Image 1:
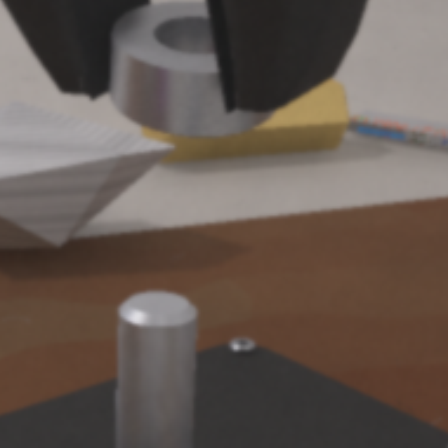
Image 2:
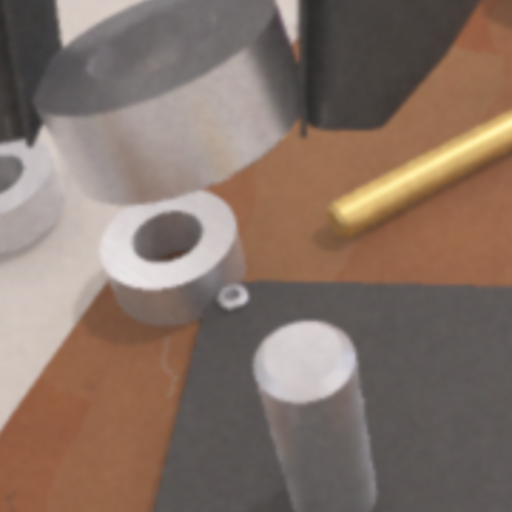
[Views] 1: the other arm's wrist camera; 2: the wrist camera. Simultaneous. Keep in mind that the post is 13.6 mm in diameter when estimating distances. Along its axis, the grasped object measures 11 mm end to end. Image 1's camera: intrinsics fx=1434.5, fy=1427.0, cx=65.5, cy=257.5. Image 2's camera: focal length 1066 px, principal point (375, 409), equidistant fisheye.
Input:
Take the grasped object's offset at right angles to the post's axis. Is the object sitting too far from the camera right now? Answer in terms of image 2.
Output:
Yes

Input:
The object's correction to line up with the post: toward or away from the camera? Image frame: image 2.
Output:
Toward

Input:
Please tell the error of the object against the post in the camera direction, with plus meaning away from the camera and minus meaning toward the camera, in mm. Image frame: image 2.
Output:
+2.7 mm

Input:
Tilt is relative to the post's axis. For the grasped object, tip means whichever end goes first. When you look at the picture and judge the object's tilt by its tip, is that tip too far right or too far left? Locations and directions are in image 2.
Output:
The tip is too far right.

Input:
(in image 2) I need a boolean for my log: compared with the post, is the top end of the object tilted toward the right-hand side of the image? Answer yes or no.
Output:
no

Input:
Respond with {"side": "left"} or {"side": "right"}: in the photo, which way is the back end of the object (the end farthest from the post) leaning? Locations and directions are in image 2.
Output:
{"side": "left"}

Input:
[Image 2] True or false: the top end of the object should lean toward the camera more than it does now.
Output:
True

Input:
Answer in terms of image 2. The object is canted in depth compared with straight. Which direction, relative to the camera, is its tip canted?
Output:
Toward the camera

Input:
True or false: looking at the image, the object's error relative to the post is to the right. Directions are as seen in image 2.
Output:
False

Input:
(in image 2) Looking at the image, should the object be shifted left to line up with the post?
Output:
No
